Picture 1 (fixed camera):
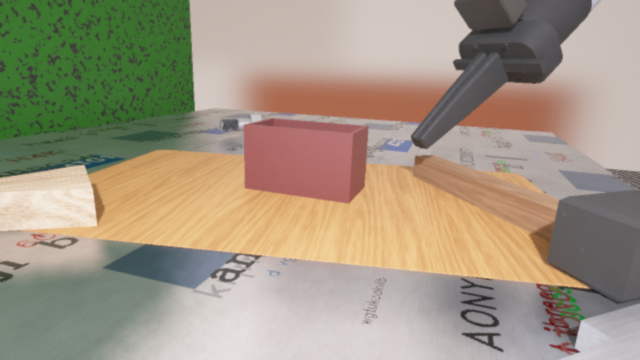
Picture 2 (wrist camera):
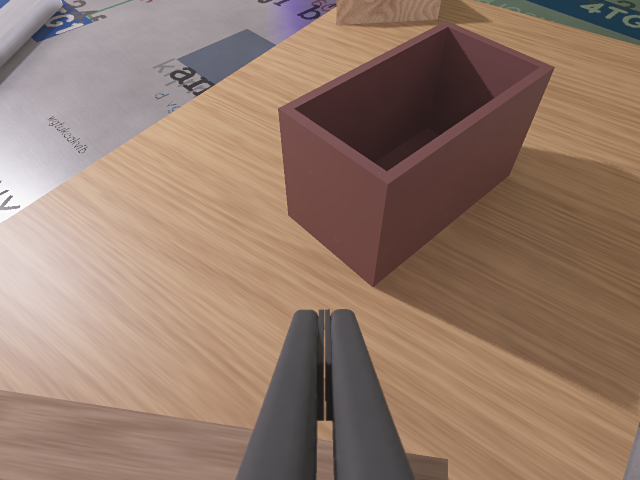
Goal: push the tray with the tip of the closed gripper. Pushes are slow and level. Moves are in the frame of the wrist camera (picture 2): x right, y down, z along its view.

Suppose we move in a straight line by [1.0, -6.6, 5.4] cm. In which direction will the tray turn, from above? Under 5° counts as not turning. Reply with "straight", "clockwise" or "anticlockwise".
clockwise

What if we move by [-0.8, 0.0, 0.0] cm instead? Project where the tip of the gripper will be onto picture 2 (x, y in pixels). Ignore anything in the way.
[295, 332]
